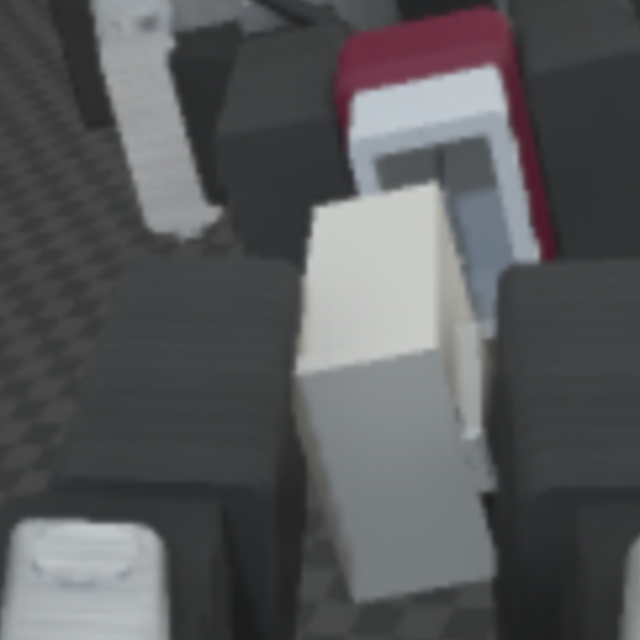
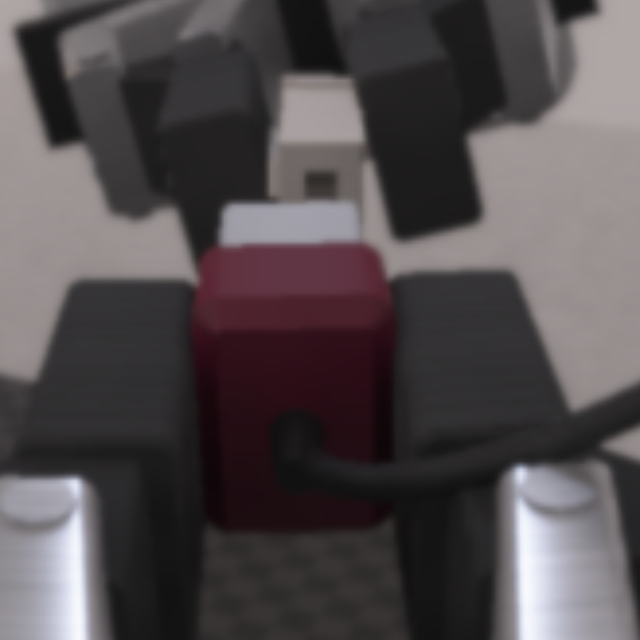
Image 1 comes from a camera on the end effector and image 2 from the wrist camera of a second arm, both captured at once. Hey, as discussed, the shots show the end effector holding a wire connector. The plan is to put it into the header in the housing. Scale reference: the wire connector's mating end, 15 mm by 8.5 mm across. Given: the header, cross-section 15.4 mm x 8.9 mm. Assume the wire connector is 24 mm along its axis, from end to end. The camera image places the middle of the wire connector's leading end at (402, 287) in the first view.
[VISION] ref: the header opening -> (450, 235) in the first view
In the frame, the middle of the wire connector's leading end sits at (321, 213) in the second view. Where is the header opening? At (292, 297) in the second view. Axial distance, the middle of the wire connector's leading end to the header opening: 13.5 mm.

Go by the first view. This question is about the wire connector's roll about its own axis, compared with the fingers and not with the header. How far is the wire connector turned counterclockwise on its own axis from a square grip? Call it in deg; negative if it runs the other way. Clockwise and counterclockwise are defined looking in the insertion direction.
14
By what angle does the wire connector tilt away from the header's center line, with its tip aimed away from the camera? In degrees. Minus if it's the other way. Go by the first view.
-3
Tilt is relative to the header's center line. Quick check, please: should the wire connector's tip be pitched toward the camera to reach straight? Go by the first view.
No
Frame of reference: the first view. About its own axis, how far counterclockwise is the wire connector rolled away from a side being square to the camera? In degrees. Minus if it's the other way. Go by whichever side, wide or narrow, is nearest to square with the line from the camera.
16
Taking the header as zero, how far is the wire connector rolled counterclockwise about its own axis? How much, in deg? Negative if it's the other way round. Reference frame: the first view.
1
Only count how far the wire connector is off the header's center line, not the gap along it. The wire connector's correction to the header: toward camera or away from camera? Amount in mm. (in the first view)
Away from camera, 2.2 mm.
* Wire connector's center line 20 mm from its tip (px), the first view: (395, 443)
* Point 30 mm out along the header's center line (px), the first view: (461, 431)
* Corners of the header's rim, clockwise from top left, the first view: (372, 156), (487, 133), (526, 311), (415, 333)
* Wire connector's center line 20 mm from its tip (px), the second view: (320, 155)
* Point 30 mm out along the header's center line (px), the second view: (289, 182)
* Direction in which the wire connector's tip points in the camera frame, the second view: [0.00, 0.17, -0.99]
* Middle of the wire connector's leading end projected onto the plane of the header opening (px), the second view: (325, 268)
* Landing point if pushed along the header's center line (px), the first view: (403, 211)
